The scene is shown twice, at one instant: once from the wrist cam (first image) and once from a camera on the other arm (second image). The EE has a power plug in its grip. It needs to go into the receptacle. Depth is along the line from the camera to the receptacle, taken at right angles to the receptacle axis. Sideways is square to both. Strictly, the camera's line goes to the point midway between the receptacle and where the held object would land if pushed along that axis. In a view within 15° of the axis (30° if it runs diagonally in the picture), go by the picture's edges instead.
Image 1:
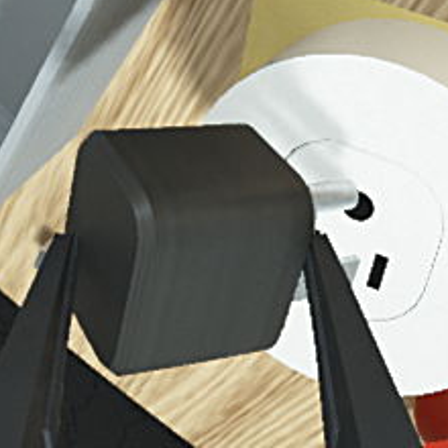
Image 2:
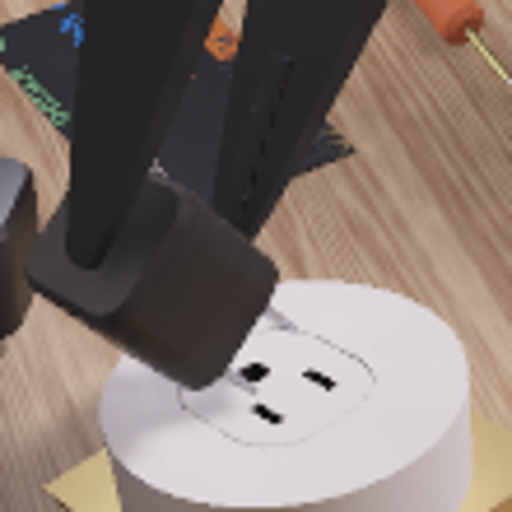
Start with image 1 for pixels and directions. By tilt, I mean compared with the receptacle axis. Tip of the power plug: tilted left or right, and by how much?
Right by 34°
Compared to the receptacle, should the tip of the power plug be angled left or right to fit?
Left.
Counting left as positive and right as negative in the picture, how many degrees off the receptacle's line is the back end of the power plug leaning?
34°
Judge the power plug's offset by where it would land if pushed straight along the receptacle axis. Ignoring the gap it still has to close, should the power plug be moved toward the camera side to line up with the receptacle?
No
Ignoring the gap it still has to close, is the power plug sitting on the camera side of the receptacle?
Yes
